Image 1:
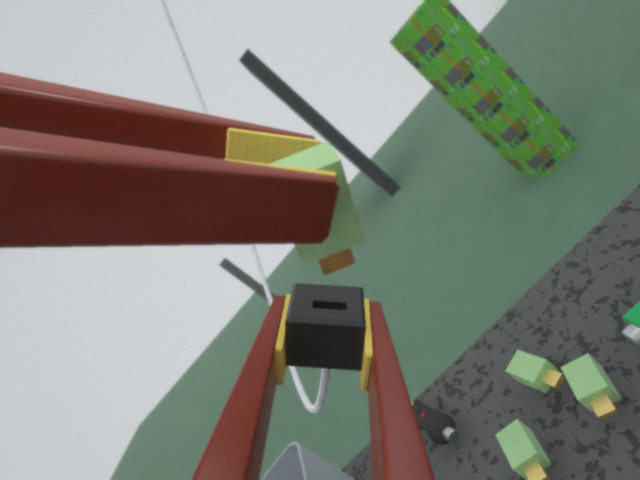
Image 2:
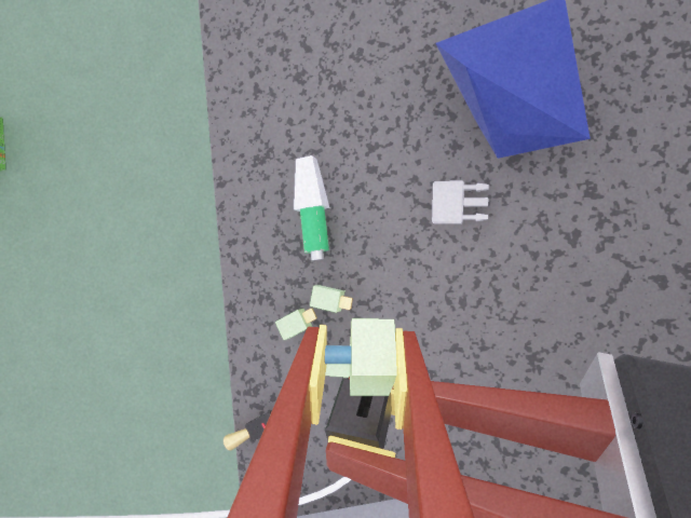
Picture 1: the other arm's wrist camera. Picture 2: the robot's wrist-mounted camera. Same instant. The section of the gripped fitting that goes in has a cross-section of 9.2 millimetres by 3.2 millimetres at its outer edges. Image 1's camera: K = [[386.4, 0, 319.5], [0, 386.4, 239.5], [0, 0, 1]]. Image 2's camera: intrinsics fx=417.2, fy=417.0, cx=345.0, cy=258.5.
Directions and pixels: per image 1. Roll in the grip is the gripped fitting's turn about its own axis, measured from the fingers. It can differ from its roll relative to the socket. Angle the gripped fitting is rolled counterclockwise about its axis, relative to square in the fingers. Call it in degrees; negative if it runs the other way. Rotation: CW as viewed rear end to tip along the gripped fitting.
3.1
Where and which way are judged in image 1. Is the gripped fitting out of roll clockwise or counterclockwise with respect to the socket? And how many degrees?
Counterclockwise, 14.6 degrees
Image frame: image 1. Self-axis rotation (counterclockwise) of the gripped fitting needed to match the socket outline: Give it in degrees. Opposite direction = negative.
-14.6
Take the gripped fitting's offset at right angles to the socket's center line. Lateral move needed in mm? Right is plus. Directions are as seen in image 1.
-1.7 mm
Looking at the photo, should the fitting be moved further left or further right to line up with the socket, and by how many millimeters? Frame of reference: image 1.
Further left, 1.7 mm
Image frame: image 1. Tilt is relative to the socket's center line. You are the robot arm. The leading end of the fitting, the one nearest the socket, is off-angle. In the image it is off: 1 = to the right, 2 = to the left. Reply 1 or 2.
1
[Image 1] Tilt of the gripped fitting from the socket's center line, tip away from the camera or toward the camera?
Away
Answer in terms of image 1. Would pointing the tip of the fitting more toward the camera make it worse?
No
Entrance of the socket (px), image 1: [329, 304]
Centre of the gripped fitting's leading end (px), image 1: [338, 266]
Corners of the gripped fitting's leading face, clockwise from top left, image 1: [322, 268], [351, 256], [355, 263], [324, 275]
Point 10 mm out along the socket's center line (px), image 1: [331, 275]
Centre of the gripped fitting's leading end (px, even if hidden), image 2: [367, 377]
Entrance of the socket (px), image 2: [364, 404]
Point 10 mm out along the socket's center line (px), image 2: [363, 387]
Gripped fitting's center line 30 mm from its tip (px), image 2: [373, 348]
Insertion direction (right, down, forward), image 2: [0.09, 0.79, 0.60]
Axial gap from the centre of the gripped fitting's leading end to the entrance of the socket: 13.7 mm
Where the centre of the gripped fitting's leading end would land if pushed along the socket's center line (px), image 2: [369, 401]
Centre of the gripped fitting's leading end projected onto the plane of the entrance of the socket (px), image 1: [335, 307]
